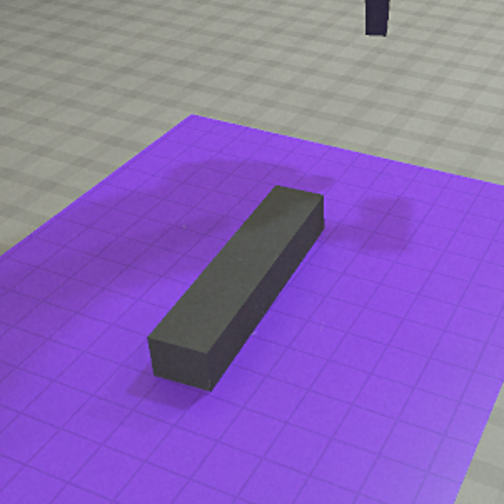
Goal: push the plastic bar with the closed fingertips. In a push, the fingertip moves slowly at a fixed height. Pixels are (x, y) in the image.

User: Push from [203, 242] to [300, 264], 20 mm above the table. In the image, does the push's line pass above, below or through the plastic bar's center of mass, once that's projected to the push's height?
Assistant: Above it

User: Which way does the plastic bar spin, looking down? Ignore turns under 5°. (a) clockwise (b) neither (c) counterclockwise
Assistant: a
